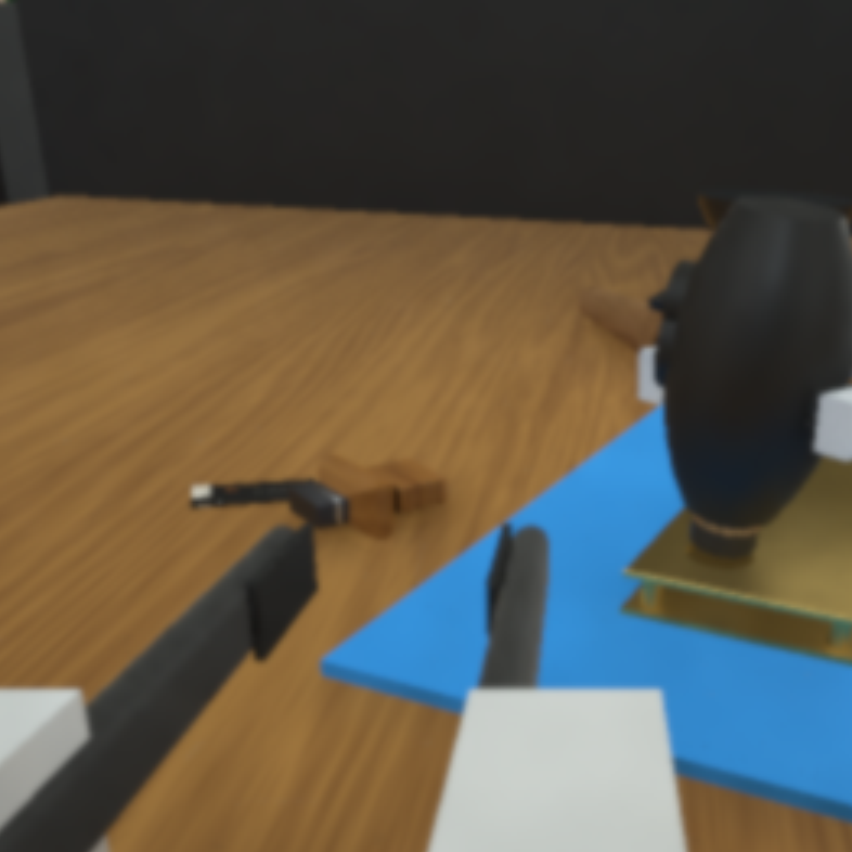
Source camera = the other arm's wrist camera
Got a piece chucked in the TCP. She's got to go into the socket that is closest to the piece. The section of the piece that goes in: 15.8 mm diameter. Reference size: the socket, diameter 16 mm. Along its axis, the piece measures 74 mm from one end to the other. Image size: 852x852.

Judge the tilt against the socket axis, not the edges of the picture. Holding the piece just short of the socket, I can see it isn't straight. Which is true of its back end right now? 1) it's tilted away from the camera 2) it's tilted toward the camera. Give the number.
2

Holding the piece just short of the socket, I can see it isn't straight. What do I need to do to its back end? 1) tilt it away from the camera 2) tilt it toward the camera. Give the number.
1

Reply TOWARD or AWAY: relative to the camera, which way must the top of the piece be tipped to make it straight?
AWAY

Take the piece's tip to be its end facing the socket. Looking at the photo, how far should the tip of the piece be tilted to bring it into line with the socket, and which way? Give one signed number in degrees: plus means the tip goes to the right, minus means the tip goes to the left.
5°
